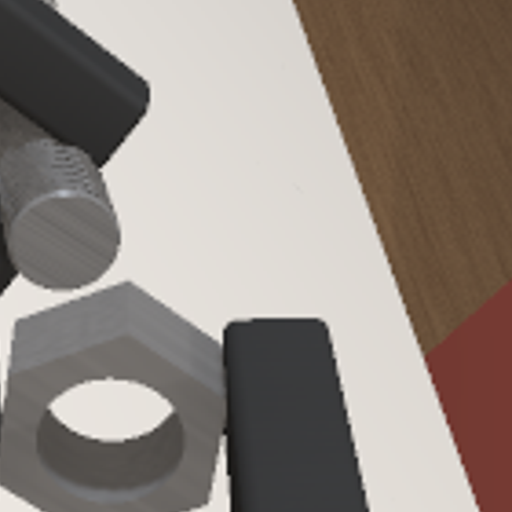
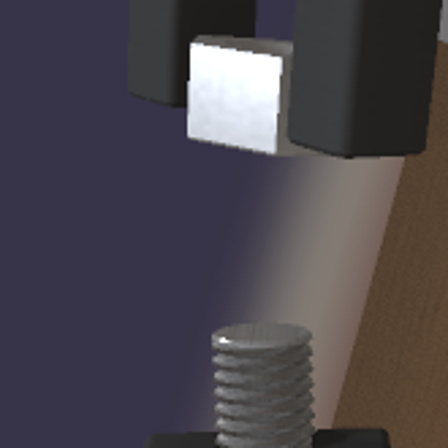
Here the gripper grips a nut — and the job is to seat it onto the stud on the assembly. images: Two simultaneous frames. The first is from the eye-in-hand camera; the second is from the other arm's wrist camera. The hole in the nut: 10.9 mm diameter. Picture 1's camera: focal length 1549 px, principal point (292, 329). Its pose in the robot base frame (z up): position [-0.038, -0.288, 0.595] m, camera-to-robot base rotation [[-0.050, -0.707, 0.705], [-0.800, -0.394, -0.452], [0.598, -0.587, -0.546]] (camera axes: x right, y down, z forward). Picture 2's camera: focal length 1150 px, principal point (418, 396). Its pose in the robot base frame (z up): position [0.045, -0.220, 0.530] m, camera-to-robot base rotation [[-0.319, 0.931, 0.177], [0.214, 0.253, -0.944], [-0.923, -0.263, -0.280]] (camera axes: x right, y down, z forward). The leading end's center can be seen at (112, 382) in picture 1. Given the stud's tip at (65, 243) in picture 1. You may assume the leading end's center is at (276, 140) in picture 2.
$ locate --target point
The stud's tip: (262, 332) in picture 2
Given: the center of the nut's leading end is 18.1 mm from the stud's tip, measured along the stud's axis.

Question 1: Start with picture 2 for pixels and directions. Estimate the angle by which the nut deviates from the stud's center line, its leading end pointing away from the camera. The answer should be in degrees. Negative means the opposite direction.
7

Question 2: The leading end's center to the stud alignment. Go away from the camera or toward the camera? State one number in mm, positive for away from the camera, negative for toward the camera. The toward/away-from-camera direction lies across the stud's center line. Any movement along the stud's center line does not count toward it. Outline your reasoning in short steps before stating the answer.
Picture 2: leading end at (276, 140), stud at (262, 332)
Picture 1: leading end at (112, 382), stud at (65, 243)
Let g be the gap along the axis, d the offset away from picture 2's camera, and s the offset to the right in picture 2
s ≈ 2.0 mm
In picture 2 it looks 18.4 mm out along the axis: 0.98 g + 0.2 d = 18.4
In picture 1 it looks 0.7 mm across the axis (right is positive): 0.66 d - 0.75 s = 0.7
Solving: g = 18.1 mm, d = 3.3 mm
Answer: -3.3
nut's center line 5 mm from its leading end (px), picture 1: (111, 416)
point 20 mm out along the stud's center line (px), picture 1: (96, 357)
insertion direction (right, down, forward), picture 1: [-0.24, -0.48, 0.84]
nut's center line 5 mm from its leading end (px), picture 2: (280, 86)
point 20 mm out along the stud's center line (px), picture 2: (254, 120)
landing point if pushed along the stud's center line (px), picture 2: (281, 325)
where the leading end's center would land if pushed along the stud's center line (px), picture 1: (82, 278)

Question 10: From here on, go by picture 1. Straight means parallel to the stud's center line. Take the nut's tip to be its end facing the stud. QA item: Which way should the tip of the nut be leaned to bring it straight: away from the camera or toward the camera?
The tip should be leaned 2° toward the camera.

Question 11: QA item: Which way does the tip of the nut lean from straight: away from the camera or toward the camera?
The tip leans 2° away from the camera.
